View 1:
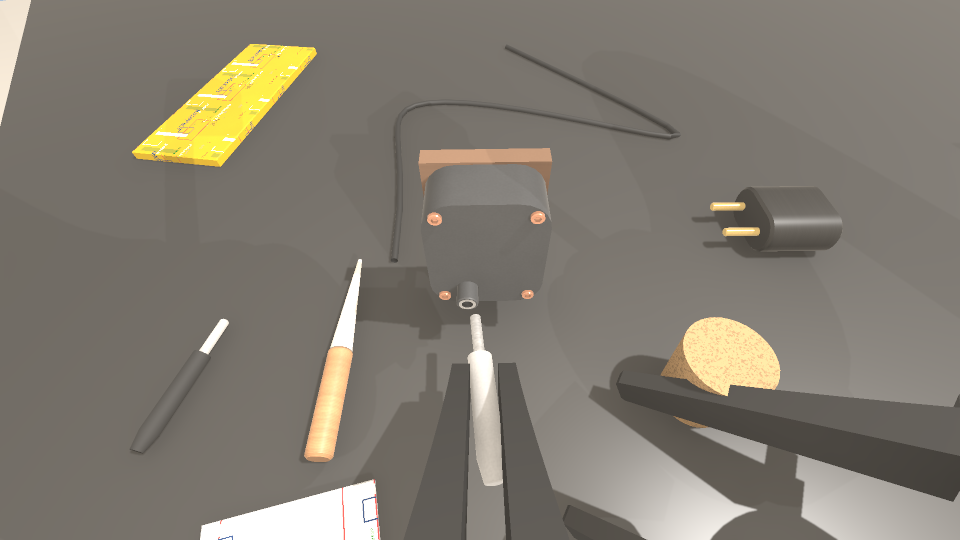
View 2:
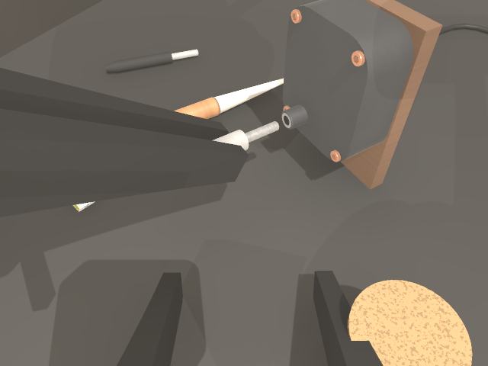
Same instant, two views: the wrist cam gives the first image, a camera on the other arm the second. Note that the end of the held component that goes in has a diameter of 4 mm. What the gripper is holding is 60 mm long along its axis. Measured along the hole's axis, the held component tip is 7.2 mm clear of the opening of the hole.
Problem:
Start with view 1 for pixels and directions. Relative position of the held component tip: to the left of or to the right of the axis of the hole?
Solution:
Right

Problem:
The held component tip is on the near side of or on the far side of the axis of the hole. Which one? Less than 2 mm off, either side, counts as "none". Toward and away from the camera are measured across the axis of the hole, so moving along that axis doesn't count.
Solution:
Near side

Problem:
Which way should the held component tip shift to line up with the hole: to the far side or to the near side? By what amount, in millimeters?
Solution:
2.9 mm to the far side

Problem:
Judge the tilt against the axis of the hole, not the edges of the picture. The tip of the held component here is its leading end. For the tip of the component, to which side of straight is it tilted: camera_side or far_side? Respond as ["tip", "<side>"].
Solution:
["tip", "far_side"]

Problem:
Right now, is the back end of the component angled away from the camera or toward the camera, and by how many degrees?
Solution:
Toward the camera, 5 degrees

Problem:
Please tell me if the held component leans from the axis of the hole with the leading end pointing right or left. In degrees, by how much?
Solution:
5° left
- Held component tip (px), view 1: (475, 316)
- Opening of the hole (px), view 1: (467, 304)
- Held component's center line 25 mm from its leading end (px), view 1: (481, 374)
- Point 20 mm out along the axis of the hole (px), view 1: (466, 349)
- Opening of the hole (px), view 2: (286, 120)
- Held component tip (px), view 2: (277, 125)
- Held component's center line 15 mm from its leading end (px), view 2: (248, 137)
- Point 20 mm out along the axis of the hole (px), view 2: (246, 136)
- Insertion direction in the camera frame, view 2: [0.86, -0.39, 0.33]
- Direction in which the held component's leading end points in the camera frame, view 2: [0.81, -0.39, 0.45]
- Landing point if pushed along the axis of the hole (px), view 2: (291, 119)
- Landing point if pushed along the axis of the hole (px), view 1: (475, 300)

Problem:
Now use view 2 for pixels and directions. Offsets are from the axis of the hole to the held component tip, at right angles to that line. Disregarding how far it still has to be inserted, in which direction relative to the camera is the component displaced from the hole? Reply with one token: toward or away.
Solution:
toward

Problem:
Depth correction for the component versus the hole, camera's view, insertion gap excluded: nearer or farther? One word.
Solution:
farther
